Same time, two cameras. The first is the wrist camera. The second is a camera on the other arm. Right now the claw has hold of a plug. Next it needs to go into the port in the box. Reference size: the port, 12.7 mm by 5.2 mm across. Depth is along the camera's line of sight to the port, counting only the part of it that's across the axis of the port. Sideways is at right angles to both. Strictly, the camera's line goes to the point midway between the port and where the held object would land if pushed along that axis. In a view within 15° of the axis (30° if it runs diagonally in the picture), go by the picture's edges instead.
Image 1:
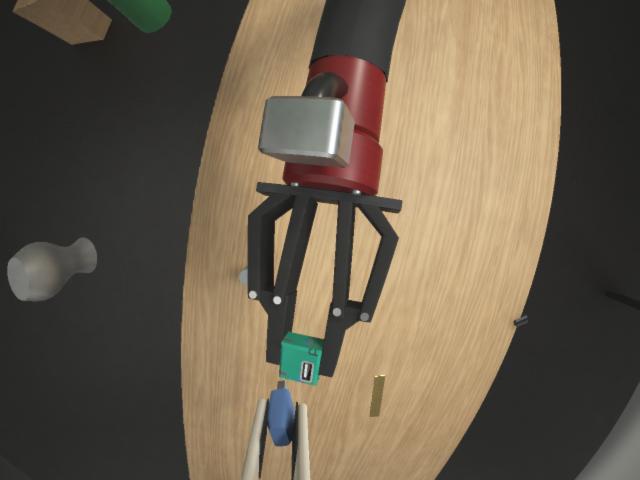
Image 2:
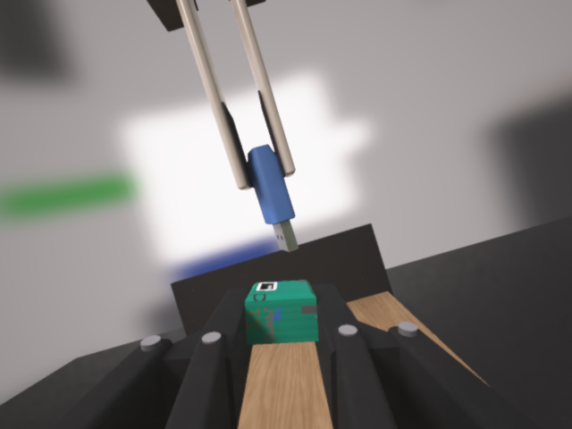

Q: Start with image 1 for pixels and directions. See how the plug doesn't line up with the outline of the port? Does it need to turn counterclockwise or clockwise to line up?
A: clockwise
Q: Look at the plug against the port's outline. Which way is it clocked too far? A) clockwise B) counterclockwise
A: B
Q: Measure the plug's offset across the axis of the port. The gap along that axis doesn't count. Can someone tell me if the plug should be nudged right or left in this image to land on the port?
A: It should be nudged right.
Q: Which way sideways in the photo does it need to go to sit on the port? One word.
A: right
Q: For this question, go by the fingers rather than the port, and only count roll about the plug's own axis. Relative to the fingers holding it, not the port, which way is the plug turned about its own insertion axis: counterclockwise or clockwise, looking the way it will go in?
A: Counterclockwise
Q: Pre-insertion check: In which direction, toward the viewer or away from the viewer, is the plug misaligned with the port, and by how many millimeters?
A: Away from the viewer, 8.3 mm
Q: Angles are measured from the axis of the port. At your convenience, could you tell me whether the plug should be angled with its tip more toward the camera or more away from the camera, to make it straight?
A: Toward
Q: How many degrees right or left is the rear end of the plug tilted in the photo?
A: 11.8° right.
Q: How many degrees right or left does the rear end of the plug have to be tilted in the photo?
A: 11.8° left.
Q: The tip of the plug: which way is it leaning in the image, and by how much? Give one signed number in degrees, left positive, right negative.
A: 11.8°
